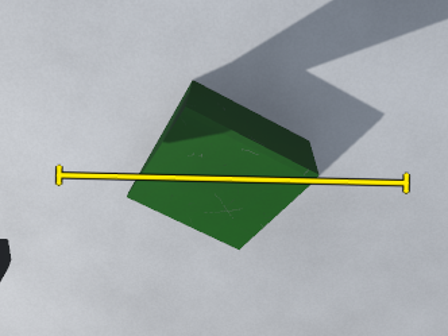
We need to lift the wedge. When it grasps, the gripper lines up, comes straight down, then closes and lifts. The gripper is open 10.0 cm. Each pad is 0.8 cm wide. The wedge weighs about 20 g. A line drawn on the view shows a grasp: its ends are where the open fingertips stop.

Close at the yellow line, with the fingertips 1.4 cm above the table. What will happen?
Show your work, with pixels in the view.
Open fingertips: [59, 175] and [406, 183]
Way in: clear.
The fingers overlap it by 0.6 cm from their tips.
They meet a corner or a slope.
That's too steep for friction to hold.
Answer: It slips out of the fingers as they lift.
